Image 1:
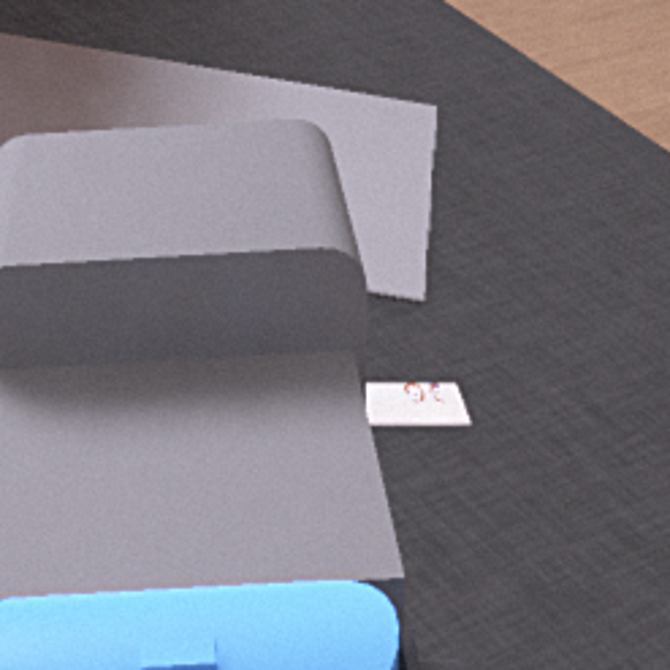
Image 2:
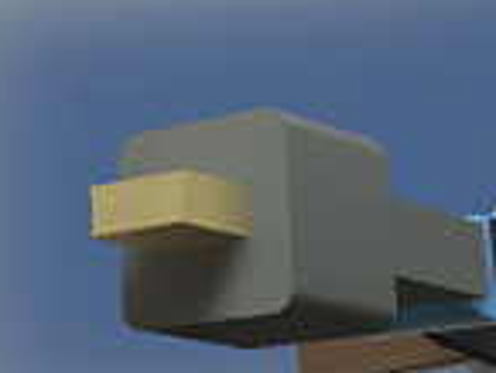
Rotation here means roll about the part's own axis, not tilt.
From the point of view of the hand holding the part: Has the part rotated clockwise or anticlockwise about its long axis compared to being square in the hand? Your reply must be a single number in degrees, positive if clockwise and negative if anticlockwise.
-3
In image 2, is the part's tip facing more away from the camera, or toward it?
Toward
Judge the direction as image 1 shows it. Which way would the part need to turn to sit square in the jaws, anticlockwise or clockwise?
Clockwise
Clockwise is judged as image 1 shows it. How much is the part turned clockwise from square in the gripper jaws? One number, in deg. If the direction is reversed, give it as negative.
-3
